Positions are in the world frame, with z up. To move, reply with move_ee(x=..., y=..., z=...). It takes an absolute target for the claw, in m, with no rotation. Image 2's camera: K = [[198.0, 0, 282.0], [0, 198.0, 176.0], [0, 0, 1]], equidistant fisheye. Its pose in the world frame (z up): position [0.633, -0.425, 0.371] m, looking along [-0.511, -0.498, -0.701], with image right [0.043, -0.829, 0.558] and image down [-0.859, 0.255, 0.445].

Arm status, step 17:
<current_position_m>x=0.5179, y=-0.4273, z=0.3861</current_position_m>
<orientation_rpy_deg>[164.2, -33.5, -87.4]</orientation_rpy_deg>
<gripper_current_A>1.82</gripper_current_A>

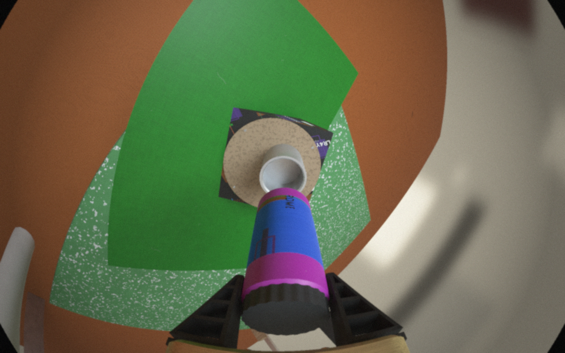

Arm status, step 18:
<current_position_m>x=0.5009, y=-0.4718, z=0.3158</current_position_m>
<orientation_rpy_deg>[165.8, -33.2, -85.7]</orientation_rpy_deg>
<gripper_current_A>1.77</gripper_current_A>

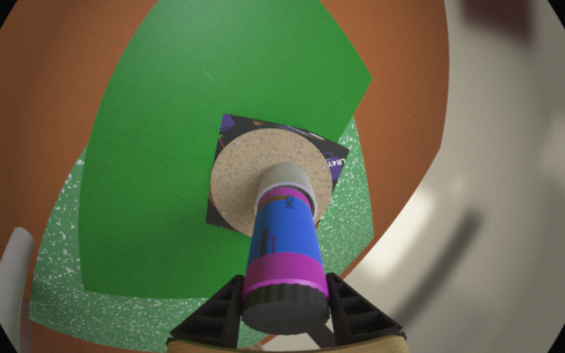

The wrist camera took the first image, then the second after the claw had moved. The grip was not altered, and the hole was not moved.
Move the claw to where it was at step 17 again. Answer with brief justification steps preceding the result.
Now at x=0.5009, y=-0.4718, z=0.3158
Move by x=0.0170, y=0.0445, z=0.0703
x: 0.5009 + 0.0170 = 0.5179
y: -0.4718 + 0.0445 = -0.4273
z: 0.3158 + 0.0703 = 0.3861
=> move_ee(x=0.5179, y=-0.4273, z=0.3861)
